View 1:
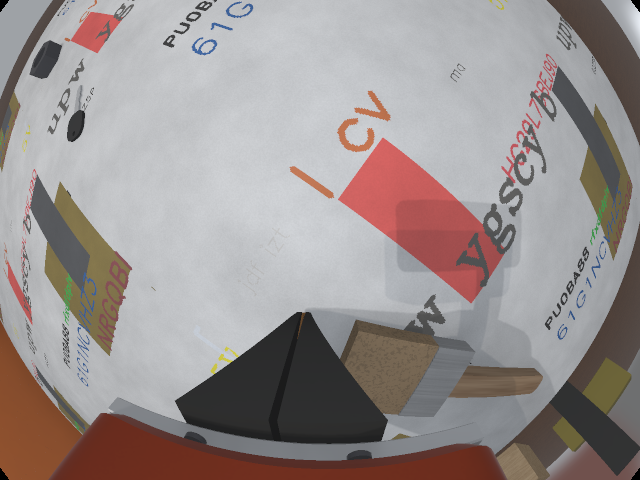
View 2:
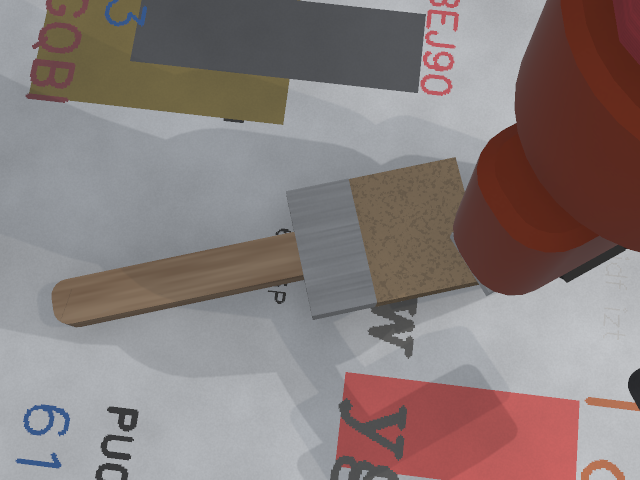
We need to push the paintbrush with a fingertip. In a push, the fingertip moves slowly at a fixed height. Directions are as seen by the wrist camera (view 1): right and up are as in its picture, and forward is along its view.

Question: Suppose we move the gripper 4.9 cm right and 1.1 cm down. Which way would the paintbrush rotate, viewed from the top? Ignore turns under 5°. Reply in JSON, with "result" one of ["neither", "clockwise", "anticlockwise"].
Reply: {"result": "clockwise"}

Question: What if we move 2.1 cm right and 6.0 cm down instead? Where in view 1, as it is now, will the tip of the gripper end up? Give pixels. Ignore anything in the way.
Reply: (343, 415)

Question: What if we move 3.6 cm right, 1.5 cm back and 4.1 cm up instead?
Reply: (390, 233)
